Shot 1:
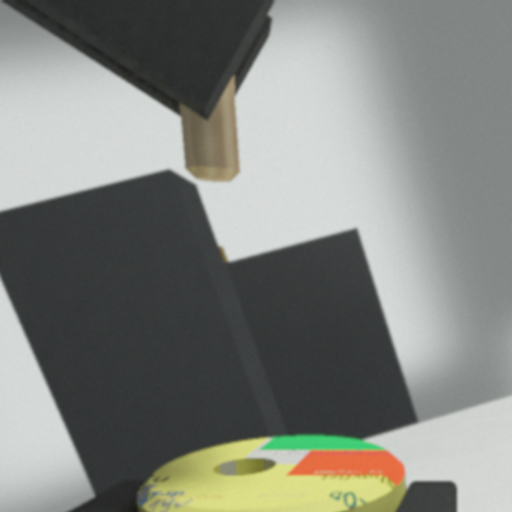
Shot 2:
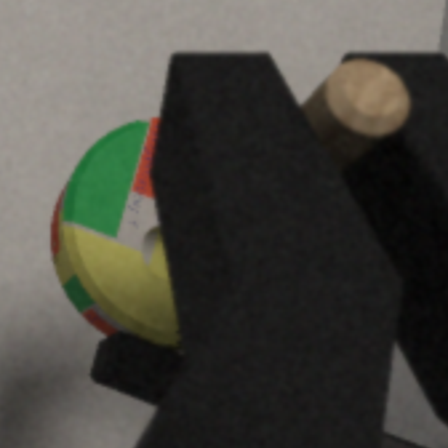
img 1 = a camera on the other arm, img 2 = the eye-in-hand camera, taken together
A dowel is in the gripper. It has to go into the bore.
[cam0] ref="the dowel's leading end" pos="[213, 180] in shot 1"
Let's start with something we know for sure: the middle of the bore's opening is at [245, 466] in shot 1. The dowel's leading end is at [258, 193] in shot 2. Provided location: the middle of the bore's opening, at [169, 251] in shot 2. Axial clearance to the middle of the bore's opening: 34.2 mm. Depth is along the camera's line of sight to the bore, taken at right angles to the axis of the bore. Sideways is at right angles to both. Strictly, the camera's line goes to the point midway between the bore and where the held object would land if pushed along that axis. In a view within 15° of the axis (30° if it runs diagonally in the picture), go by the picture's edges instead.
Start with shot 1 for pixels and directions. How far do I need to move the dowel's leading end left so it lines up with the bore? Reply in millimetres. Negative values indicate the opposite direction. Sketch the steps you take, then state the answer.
Leading end at [213, 180], bore at [245, 466]
Gap along the axis ≈ 34.2 mm
Pushed straight in, it lands at [247, 467]
Its miss has a component of 1.6 px right
Scale that way ≈ 8.43 px/mm
Offset = 1.6 / 8.43 = 0.2 mm
Answer: 0.2
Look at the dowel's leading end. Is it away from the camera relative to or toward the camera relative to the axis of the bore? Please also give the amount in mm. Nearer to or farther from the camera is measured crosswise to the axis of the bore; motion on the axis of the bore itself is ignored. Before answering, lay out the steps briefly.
Shot 1: leading end at [213, 180], bore at [245, 466]
Shot 2: leading end at [258, 193], bore at [169, 251]
Let g be the gap along the axis, d the offset away from shot 1's camera, and s the offset to the right in shot 1
s ≈ 0.2 mm
In shot 1 it looks 32.6 mm out along the axis: 0.96 g + 0.29 d = 32.6
In shot 2 it looks 10.8 mm out along the axis: 0.3 g - 0.83 d + 0.48 s = 10.8
Solving: g = 34.1 mm, d = -0.6 mm
Answer: Toward, 0.6 mm
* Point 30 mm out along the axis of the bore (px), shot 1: [216, 219]
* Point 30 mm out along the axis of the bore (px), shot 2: [239, 204]
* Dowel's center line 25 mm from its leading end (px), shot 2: [355, 106]
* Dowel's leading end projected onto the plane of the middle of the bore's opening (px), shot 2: [173, 249]
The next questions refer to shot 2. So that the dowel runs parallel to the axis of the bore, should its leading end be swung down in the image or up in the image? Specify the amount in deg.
Up, 2°
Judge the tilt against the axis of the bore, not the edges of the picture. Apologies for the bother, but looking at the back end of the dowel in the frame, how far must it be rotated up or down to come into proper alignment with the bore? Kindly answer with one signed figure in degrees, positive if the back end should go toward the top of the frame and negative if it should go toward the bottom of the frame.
-2°
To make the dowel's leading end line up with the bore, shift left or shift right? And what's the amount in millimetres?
Left, 0.6 mm
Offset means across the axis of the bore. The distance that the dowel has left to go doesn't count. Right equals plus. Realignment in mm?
-0.6 mm
